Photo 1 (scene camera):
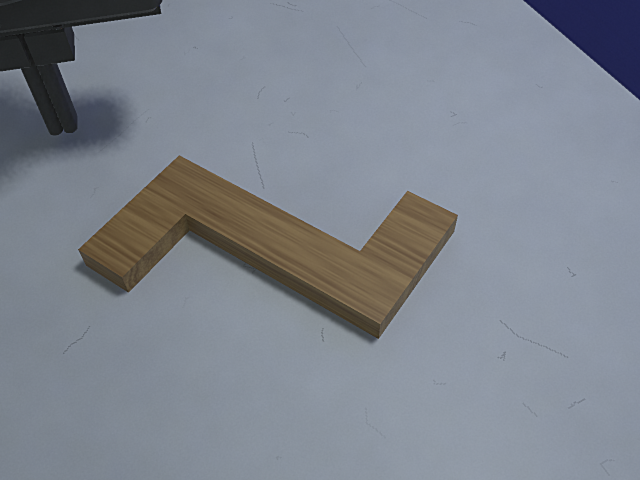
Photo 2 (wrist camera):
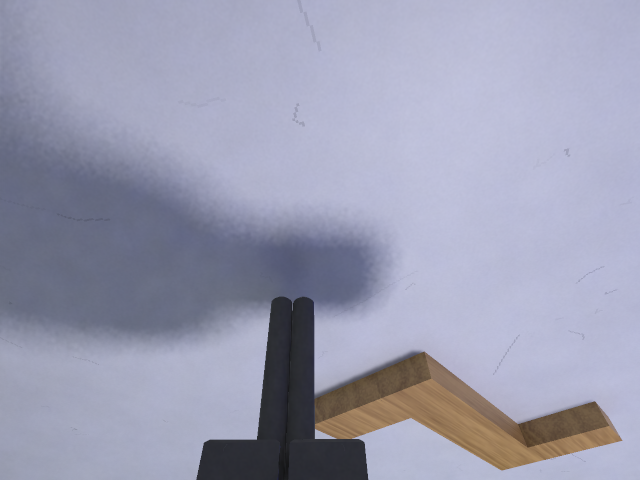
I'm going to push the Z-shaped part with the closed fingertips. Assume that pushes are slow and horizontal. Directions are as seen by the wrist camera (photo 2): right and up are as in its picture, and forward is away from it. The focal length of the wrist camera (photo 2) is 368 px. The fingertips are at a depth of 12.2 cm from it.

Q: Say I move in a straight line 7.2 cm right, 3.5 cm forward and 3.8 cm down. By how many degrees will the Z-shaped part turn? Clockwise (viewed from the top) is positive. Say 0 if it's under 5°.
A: 9

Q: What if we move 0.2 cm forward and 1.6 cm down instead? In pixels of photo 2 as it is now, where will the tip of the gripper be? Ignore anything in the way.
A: (293, 353)

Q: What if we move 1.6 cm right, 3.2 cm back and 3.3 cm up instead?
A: (348, 195)
